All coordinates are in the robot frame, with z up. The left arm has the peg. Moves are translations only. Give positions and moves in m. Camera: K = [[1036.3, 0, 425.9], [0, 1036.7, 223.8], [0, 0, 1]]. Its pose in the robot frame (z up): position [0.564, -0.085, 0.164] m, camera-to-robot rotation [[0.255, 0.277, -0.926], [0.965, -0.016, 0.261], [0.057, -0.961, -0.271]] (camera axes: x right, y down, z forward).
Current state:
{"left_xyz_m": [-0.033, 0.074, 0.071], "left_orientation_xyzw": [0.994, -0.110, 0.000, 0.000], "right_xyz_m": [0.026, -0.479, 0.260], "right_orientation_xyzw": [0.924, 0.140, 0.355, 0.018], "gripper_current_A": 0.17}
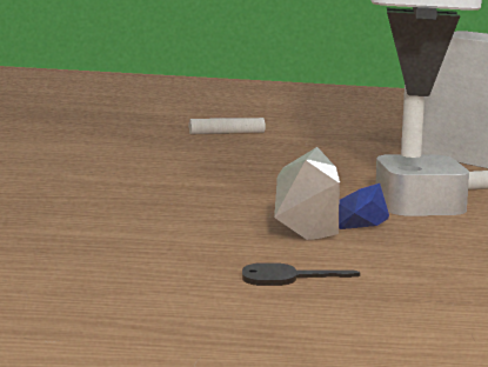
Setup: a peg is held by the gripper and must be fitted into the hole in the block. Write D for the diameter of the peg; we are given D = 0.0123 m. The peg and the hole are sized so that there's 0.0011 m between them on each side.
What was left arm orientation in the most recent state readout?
[0.994, -0.110, 0.000, 0.000]

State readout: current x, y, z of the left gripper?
[-0.033, 0.074, 0.071]

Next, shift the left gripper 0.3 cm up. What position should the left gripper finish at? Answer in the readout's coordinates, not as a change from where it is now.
[-0.033, 0.074, 0.074]
